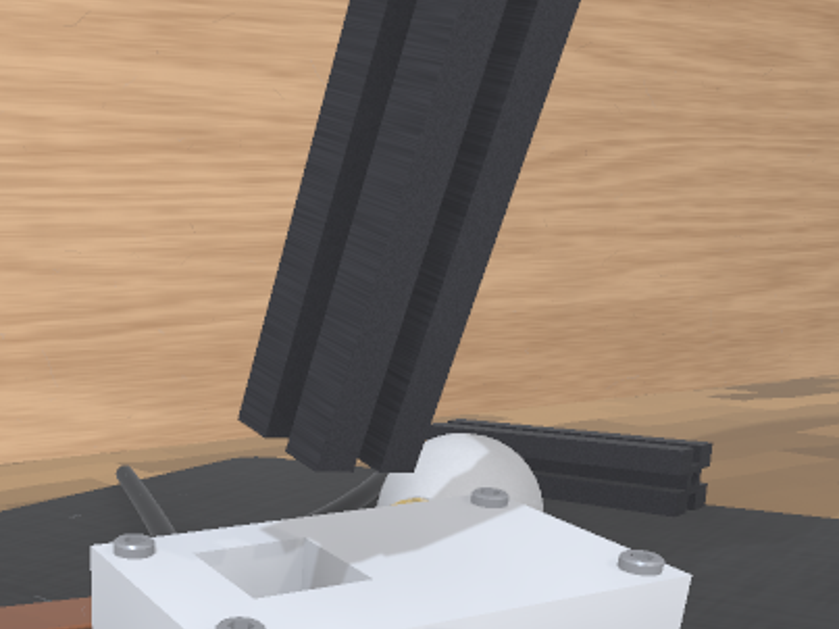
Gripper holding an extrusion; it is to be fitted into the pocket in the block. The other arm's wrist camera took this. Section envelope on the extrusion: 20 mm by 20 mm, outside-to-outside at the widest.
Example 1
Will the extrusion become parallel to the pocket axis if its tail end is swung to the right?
no

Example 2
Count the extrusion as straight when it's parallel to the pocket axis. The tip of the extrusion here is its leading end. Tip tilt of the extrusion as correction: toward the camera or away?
As correction, the tip should be tilted 2° toward the camera.

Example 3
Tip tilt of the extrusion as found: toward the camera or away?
As found, the tip is tilted 2° away from the camera.

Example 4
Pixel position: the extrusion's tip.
[325, 446]

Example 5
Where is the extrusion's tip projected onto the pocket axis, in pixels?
[287, 450]

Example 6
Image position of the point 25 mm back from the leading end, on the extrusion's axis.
[375, 282]

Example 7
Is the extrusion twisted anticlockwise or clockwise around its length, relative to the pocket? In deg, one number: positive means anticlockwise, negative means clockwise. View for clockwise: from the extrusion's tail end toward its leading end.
8

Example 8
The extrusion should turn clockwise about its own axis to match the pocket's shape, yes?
yes

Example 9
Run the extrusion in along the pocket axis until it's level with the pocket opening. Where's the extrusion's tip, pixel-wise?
[316, 560]

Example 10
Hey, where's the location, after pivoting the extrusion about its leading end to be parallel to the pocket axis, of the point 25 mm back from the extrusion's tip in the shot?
[337, 275]

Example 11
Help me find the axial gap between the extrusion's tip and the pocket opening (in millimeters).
18.7 mm

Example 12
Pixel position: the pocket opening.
[280, 566]

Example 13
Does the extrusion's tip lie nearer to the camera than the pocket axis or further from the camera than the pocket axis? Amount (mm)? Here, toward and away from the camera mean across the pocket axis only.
further, 3.7 mm

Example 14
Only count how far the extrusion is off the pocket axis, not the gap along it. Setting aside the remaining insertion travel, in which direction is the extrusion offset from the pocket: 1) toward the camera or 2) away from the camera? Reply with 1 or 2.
2

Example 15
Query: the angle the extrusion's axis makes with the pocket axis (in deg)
13 degrees
